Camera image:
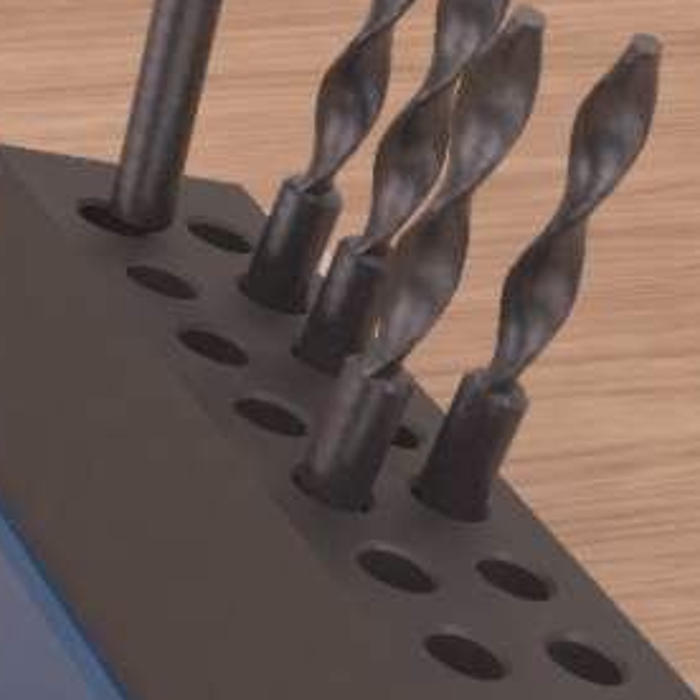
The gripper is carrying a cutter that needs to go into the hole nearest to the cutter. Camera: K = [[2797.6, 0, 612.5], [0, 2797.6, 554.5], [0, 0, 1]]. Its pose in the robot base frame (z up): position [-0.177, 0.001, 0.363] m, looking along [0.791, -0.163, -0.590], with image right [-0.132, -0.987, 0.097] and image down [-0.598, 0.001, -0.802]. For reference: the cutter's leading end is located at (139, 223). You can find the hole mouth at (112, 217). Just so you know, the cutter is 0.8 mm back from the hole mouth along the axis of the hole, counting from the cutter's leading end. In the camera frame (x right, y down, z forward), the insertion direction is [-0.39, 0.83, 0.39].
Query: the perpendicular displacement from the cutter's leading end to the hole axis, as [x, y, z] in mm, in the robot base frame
[1.0, 3.9, 1.2]
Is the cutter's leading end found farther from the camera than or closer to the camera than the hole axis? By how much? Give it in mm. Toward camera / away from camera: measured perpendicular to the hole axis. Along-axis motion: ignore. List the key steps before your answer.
Leading end at (139, 223), hole at (112, 217)
Gap along the axis ≈ 0.8 mm
Pushed straight in, it lands at (137, 227)
Its miss has a component of 0.6 px closer to the camera
Scale that way ≈ 2.21 px/mm
Offset = 0.6 / 2.21 = 0.3 mm
=> 0.3 mm closer
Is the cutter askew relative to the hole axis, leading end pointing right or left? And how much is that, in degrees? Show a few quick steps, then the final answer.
Leading end at (139, 223)
30 mm back along its center line: (178, 43)
If it were straight, that would be at (201, 54)
The difference has a component of 24.7 px left
At about 6.51 px/mm, that's 24.7 / 6.51 = 3.8 mm
Its rear end leans asin(3.8 / 30) = 7° that way, so its leading end points right
=> 7 degrees right
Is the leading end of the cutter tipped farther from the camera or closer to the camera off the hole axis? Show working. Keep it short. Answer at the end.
Leading end at (139, 223)
30 mm back along its center line: (178, 43)
If it were straight, that would be at (201, 54)
The difference has a component of 4.1 px farther from the camera
At about 1.89 px/mm, that's 4.1 / 1.89 = 2.2 mm
Its rear end leans asin(2.2 / 30) = 4° that way, so its leading end points closer to the camera
=> Closer
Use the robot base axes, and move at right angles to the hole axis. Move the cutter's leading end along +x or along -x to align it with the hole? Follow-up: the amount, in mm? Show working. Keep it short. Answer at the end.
Move right ≈ -4.2 mm, along [-0.16, -0.94, -0.30]
Move farther from the camera ≈ 0.3 mm, along [0.98, -0.11, -0.18]
x: -4.2 × -0.16 + 0.3 × 0.98 = 1.0 mm
=> 1.0 mm +x
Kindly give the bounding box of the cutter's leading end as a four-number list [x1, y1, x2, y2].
[113, 213, 164, 232]
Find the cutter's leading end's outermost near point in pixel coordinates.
(136, 230)
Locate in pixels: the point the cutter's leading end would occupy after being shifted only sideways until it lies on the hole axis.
(114, 213)
